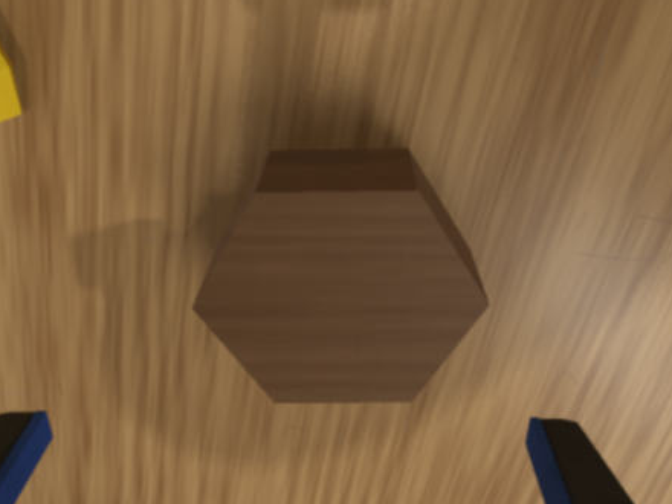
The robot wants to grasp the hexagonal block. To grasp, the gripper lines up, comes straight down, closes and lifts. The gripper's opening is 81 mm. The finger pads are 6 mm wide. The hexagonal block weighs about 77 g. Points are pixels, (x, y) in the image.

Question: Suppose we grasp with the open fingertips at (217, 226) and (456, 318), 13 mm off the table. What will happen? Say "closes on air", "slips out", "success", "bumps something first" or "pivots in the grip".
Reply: success
